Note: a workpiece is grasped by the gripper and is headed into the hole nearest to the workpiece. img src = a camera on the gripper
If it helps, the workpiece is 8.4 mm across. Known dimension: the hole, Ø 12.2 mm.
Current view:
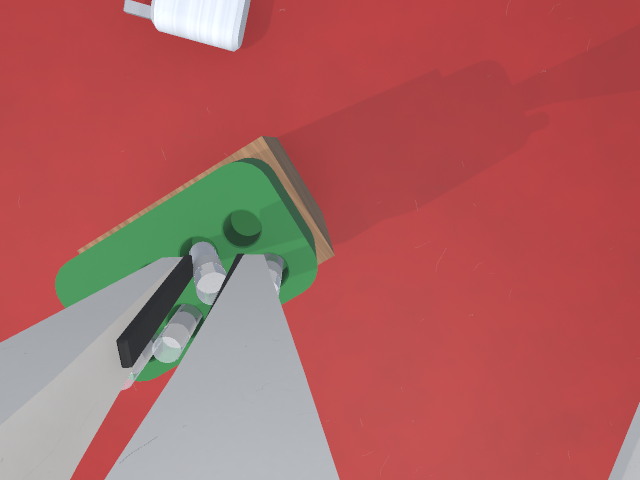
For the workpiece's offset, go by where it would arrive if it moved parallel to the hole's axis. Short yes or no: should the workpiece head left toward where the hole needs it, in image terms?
Yes

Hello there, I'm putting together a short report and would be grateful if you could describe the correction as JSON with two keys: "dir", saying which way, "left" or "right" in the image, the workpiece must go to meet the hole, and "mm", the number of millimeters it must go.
{"dir": "left", "mm": 1.7}

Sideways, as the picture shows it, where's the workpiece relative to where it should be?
Too far right

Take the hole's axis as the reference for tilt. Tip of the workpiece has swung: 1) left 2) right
1

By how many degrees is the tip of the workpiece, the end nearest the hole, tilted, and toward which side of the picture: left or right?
17° to the left

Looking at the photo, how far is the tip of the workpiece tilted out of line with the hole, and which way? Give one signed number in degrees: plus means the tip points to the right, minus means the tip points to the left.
-17°

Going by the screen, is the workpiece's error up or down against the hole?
The error is up on the screen.

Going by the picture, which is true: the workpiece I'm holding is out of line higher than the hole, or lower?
higher

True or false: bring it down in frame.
True
